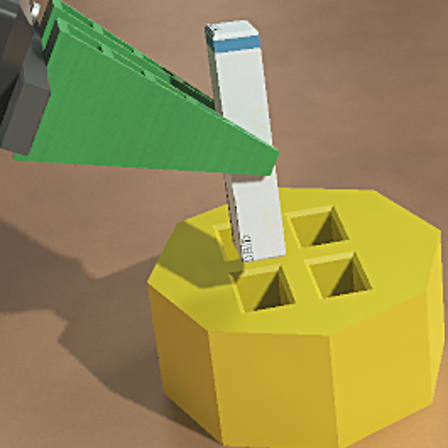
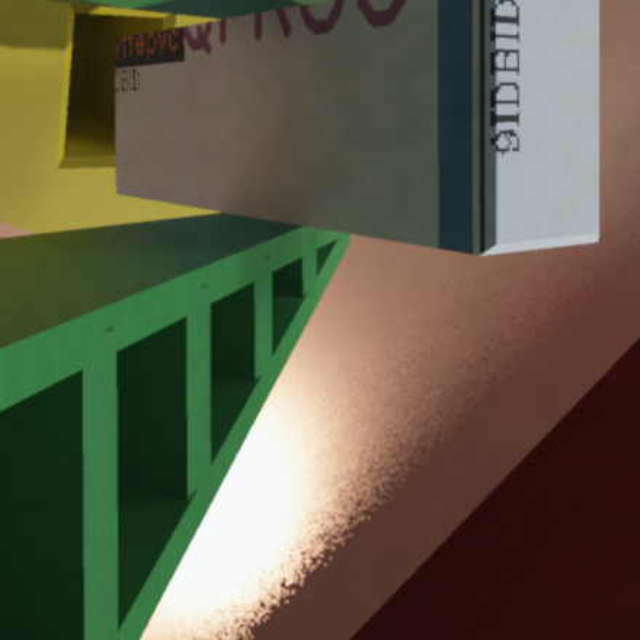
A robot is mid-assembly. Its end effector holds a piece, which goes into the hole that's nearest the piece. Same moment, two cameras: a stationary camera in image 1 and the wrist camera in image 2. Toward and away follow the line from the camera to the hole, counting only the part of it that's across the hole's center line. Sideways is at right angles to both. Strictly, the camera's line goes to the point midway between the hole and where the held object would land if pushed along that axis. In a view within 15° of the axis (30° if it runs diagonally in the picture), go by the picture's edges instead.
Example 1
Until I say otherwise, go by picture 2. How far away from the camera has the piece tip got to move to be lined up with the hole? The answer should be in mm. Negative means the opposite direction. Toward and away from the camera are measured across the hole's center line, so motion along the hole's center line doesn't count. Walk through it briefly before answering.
Picture 2: leading end at (158, 116), hole at (117, 88)
Picture 1: leading end at (259, 251), hole at (261, 288)
Let g be the gap along the axis, d the offset away from picture 2's camera, and s the offset downward in picture 2
s ≈ 0.5 mm
In picture 2 it looks 5.4 mm out along the axis: 0.42 g + 0.91 d = 5.4
In picture 1 it looks 9.1 mm out along the axis: 0.85 g - 0.18 d - 0.5 s = 9.1
Solving: g = 11.2 mm, d = 0.8 mm
Final answer: -0.8
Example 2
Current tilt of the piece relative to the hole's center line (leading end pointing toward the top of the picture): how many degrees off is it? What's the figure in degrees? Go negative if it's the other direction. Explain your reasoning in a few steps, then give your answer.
Leading end at (158, 116)
50 mm back along its center line: (479, 114)
If it were straight, that would be at (459, 285)
The difference has a component of 157.5 px toward the top of the picture
At about 14.72 px/mm, that's 157.5 / 14.72 = 10.7 mm
Its back end leans asin(10.7 / 50) = 12° that way, so its leading end points toward the bottom of the picture
Final answer: -12
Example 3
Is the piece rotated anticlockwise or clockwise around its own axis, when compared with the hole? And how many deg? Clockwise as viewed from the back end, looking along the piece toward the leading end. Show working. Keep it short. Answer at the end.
Across its leading end, its midline runs from (157, 47) to (158, 185)
Matched to the hole, that would run from (157, 47) to (158, 185)
So it's rolled about 0°
Final answer: 0°
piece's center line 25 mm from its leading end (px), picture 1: (246, 153)
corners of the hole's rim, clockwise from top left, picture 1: (233, 274), (277, 266), (290, 301), (245, 310)
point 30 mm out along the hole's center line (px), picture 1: (249, 183)
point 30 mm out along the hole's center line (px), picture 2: (236, 154)
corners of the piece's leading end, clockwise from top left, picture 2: (118, 45), (194, 48), (195, 183), (119, 187)
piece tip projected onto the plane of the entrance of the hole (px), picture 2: (119, 94)
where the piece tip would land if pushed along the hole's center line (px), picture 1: (263, 289)
